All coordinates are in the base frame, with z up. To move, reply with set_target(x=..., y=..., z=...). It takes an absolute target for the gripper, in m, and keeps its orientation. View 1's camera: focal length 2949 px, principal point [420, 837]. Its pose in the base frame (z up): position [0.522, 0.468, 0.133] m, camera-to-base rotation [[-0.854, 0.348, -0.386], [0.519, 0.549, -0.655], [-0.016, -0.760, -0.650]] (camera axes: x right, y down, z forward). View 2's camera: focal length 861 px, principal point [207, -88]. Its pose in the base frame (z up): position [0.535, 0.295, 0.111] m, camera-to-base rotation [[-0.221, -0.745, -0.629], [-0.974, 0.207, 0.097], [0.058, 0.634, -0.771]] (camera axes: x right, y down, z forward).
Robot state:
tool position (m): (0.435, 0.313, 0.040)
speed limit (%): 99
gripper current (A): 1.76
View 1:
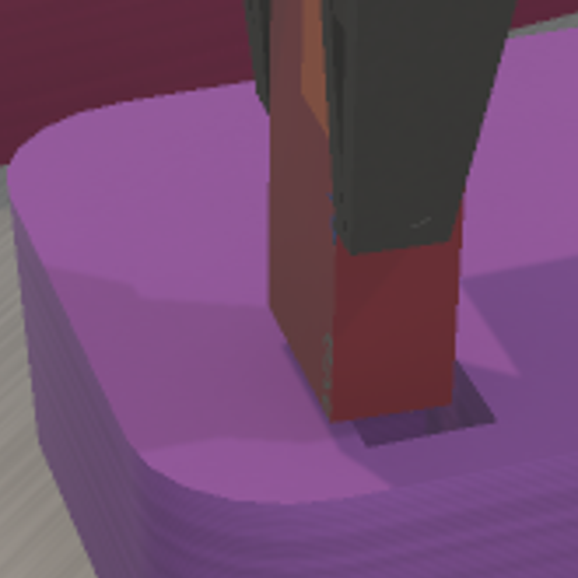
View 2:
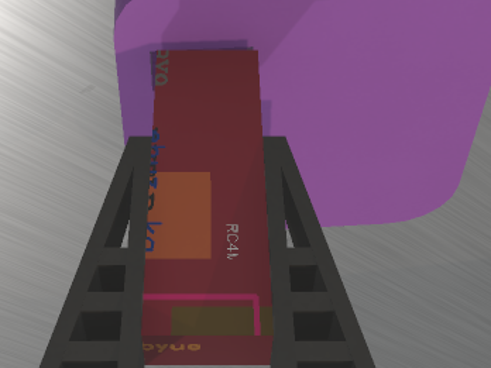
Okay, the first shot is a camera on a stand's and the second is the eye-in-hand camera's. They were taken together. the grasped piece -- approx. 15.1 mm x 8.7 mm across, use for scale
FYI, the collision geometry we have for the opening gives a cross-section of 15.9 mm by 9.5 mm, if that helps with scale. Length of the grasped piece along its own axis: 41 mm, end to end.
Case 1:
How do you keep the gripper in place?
set_target(x=0.435, y=0.313, z=0.040)

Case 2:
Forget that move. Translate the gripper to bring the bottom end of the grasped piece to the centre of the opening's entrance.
set_target(x=0.433, y=0.314, z=0.038)
